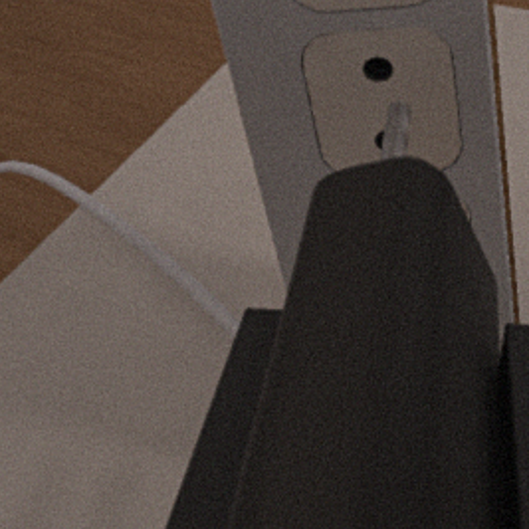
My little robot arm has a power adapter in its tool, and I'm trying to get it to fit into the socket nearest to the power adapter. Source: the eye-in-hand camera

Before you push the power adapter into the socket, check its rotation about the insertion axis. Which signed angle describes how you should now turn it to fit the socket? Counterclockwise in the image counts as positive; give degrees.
-13°
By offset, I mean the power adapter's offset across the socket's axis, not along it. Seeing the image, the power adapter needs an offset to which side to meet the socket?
The left
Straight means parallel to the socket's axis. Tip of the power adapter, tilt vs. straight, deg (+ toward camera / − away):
4°
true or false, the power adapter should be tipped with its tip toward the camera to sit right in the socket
false
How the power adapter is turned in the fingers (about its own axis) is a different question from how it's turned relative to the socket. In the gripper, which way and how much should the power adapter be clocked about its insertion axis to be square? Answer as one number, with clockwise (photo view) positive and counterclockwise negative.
23°
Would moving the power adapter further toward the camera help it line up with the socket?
No
